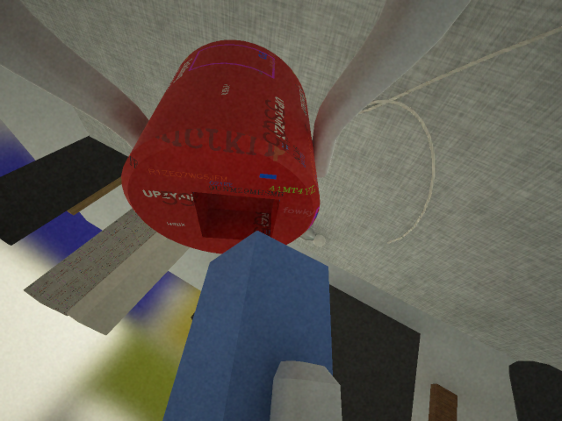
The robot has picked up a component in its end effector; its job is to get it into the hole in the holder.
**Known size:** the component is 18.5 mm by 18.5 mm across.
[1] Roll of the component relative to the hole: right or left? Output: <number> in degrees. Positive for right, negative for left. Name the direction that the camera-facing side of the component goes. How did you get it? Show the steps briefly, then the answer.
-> Across its tip, its midline runs from [230, 247] to [298, 277]
Matched to the hole, that would run from [224, 257] to [308, 269]
So it's rolled about 31° right
Answer: 31

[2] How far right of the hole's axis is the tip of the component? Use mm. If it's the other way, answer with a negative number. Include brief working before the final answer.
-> Tip at [267, 263], hole at [237, 220]
Gap along the axis ≈ 13.1 mm
Pushed straight in, it lands at [268, 215]
Its miss has a component of 31.1 px right
Scale that way ≈ 3.96 px/mm
Offset = 31.1 / 3.96 = 7.9 mm
Answer: 7.9

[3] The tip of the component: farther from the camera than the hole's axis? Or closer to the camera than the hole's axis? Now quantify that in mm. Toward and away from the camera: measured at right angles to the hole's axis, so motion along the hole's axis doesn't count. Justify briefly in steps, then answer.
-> Tip at [267, 263], hole at [237, 220]
Gap along the axis ≈ 13.1 mm
Pushed straight in, it lands at [268, 215]
Its miss has a component of 7.5 px closer to the camera
Scale that way ≈ 2.26 px/mm
Offset = 7.5 / 2.26 = 3.3 mm
Answer: closer, 3.3 mm

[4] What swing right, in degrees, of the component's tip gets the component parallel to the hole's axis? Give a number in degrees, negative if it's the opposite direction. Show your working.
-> Tip at [267, 263]
20 mm back along its center line: [252, 373]
If it were straight, that would be at [264, 374]
The difference has a component of 11.7 px left
At about 6.0 px/mm, that's 11.7 / 6.0 = 2.0 mm
Its rear end leans asin(2.0 / 20) = 6° that way, so its tip points right
Answer: -6
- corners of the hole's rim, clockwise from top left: [191, 191], [280, 199], [270, 241], [202, 237]
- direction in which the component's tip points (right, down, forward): [0.08, -0.79, 0.61]
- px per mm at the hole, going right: 3.9
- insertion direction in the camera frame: [-0.02, -0.81, 0.59]
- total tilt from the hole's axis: 6°
